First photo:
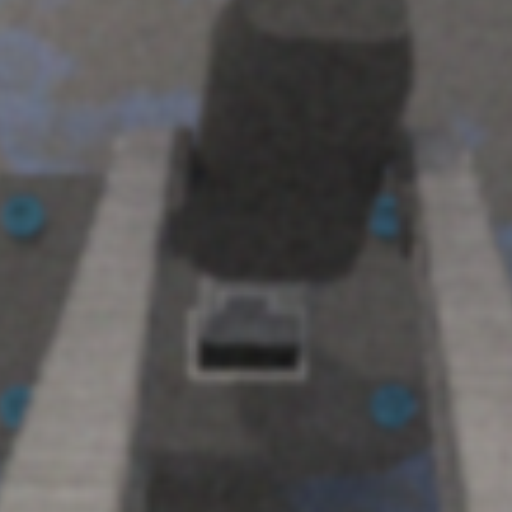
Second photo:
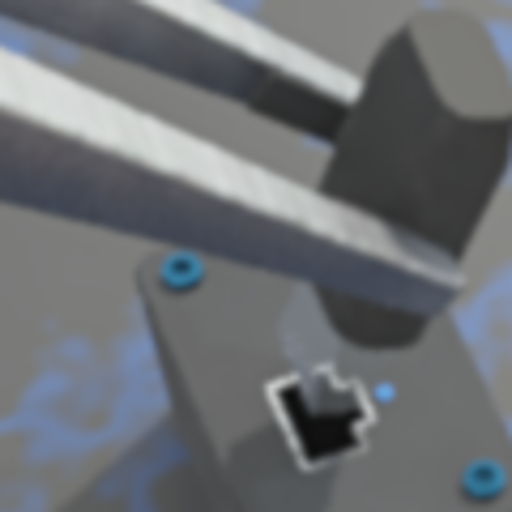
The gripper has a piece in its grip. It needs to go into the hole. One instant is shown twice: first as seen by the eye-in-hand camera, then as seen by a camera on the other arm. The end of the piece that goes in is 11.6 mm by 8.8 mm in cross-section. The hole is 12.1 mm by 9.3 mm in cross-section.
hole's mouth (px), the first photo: [247, 343]
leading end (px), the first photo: [252, 319]
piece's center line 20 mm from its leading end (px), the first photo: [277, 209]
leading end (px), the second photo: [319, 371]
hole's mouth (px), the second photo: [317, 417]
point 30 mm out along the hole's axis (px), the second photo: [284, 253]
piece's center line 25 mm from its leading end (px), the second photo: [387, 227]
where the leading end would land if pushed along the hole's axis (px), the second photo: [327, 415]
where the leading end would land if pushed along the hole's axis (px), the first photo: [248, 332]

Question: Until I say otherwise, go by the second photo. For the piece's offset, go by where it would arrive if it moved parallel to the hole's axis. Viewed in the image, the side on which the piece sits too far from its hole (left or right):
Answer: Right

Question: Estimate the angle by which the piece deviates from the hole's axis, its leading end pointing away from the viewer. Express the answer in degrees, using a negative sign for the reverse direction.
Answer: 0

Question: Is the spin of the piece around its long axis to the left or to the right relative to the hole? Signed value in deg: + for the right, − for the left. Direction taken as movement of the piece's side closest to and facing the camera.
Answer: 0
